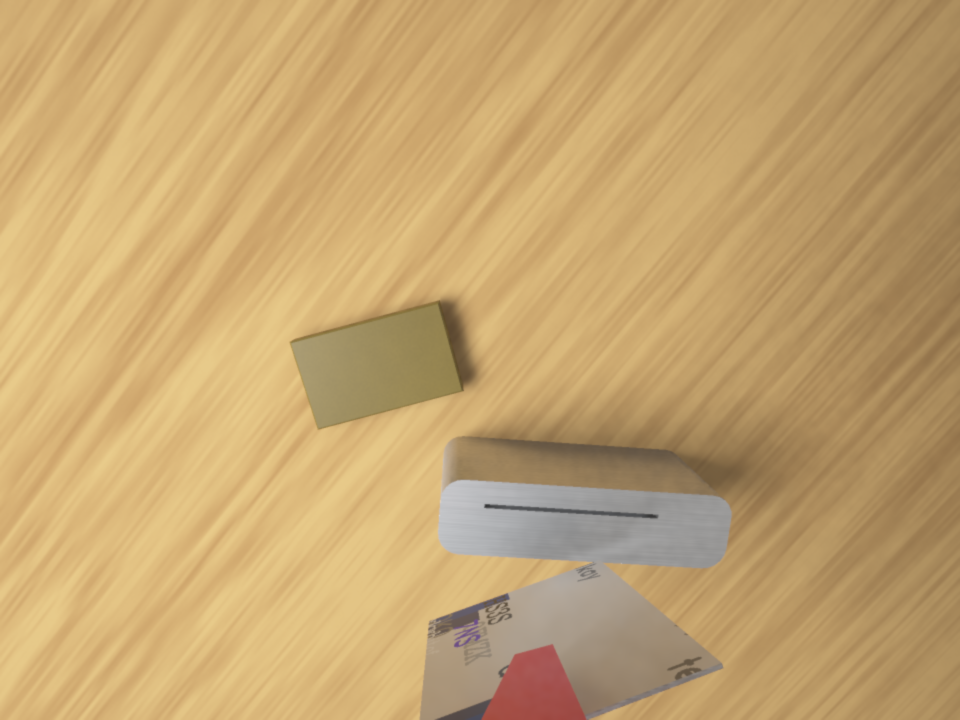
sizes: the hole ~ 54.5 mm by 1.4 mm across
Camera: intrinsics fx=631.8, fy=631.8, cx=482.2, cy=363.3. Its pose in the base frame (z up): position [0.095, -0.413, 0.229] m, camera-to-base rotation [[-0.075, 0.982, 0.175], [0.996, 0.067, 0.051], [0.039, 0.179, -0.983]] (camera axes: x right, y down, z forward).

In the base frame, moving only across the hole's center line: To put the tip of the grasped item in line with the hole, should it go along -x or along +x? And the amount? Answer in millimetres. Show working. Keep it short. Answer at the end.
Move right ≈ 23.1 mm, along [-0.34, 0.94, 0.00]
Move to the far side ≈ -15.1 mm, along [0.94, 0.34, 0.00]
x: 23.1 × -0.34 + -15.1 × 0.94 = -22.0 mm
Final answer: 22.0 mm -x

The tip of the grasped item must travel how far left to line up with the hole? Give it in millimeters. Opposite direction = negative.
-23.1

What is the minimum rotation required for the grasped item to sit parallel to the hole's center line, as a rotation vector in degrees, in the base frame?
[0, 16, 0]

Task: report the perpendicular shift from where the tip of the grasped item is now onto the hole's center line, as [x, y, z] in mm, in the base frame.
[-22.1, 16.5, 0.0]

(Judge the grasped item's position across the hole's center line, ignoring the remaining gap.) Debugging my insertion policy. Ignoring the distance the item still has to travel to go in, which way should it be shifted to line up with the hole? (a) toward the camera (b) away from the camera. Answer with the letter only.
a

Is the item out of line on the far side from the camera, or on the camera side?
On the far side from the camera, 15.1 mm.

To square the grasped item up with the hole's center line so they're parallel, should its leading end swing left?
No

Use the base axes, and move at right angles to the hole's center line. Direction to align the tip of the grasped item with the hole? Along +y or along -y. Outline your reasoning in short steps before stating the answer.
Move right ≈ 23.1 mm, along [-0.34, 0.94, 0.00]
Move to the far side ≈ -15.1 mm, along [0.94, 0.34, 0.00]
y: 23.1 × 0.94 + -15.1 × 0.34 = 16.6 mm
Final answer: +y

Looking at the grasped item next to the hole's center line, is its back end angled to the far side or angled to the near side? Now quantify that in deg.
16° to the near side

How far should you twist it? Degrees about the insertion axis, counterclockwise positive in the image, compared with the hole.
-22

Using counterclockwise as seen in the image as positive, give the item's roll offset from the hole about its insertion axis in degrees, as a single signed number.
22

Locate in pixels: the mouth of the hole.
(571, 511)

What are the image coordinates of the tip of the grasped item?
(515, 591)

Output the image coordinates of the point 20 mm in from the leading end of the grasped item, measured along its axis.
(523, 610)

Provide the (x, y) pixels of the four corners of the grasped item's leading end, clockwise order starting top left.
(433, 619), (595, 561), (596, 564), (434, 622)

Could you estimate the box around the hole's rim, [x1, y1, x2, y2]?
[487, 504, 655, 518]

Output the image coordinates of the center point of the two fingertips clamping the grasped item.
(542, 674)

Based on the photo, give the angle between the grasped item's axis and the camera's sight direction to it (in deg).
15

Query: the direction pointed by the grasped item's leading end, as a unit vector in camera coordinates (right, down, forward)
[-0.06, 0.11, 0.99]

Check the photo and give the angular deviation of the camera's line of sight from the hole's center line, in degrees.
25

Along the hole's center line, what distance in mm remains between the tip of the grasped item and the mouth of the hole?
9.8 mm

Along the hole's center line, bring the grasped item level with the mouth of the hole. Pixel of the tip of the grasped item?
(512, 574)
